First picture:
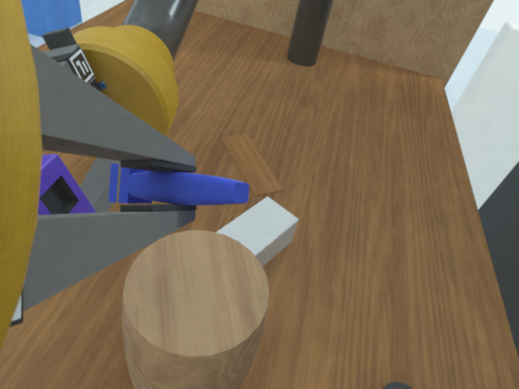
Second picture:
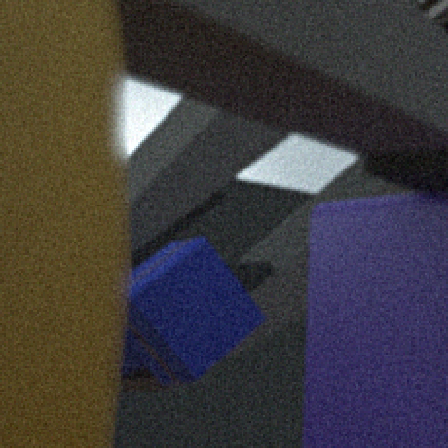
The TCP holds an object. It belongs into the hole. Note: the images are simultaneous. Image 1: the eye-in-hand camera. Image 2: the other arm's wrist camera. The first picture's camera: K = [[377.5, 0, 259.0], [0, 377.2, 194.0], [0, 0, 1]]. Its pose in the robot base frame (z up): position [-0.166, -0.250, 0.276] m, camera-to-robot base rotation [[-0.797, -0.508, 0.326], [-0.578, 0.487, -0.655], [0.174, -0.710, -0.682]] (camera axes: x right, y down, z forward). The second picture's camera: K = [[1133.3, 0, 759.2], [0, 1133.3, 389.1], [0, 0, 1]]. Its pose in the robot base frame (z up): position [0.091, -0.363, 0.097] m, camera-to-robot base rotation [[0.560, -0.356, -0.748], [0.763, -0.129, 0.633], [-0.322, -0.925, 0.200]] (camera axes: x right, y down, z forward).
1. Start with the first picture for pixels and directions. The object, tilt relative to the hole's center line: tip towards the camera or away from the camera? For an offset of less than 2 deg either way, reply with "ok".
away
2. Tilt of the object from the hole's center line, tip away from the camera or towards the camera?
away
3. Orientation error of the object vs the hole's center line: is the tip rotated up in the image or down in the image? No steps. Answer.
up
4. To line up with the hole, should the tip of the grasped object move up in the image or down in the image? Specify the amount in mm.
6.1 mm down
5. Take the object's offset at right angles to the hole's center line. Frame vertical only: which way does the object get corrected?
Toward the bottom
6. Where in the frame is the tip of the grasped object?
(122, 183)
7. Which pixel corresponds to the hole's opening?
(60, 199)
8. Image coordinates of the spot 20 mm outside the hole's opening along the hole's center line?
(99, 198)
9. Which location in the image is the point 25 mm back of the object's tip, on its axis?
(175, 187)
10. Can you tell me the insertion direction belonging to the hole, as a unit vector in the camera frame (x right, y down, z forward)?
[-0.96, 0.02, 0.29]
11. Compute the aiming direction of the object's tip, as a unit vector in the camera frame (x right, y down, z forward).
[-0.93, -0.07, 0.36]
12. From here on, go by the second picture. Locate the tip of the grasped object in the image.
(202, 308)
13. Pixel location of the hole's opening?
(382, 340)
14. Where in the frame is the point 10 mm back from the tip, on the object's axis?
(165, 313)
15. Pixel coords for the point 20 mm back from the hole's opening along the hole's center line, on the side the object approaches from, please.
(278, 343)
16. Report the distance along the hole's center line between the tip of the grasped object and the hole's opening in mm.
31.6 mm
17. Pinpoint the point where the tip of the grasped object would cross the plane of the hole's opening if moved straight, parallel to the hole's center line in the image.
(361, 301)
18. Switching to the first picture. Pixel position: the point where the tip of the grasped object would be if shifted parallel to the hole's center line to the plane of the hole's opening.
(59, 185)
